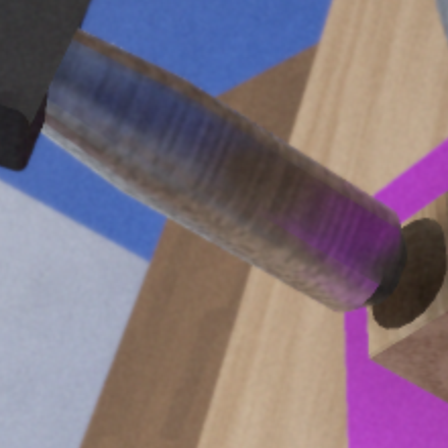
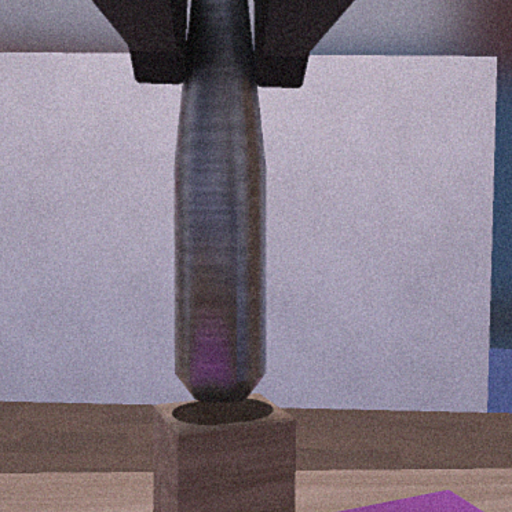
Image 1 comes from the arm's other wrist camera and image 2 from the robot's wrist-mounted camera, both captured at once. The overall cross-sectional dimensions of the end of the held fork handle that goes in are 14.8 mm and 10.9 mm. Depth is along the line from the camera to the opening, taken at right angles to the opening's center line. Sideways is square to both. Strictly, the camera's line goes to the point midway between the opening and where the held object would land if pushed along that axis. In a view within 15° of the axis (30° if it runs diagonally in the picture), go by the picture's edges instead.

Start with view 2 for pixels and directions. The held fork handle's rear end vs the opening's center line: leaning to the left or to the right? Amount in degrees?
1° left
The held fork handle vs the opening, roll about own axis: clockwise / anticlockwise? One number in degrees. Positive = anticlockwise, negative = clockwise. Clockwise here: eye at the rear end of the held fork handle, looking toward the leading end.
-31
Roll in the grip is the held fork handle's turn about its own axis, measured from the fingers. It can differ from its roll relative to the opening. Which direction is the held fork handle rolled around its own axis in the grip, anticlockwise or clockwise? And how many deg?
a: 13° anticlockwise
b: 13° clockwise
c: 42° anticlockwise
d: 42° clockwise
b
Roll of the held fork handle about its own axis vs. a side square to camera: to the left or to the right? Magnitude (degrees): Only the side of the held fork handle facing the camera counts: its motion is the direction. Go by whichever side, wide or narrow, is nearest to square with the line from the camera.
12° left
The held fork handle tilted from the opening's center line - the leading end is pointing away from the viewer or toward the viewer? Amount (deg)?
1° away
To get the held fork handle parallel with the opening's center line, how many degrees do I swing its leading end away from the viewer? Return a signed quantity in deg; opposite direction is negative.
-1
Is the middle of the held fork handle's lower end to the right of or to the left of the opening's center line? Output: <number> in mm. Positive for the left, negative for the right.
0
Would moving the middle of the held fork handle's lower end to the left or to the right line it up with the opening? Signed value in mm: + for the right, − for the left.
0
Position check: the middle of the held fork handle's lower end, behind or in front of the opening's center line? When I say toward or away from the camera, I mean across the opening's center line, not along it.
behind
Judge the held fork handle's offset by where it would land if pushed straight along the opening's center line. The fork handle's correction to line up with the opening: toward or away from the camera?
Toward
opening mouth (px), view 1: (407, 272)
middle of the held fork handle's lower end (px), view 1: (385, 273)
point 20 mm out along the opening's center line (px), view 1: (285, 198)
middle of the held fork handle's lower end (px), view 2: (220, 396)
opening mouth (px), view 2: (223, 410)
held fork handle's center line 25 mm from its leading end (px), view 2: (220, 241)
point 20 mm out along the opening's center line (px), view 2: (224, 284)
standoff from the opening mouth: 2 mm
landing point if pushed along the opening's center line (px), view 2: (220, 406)
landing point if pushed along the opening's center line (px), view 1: (394, 279)
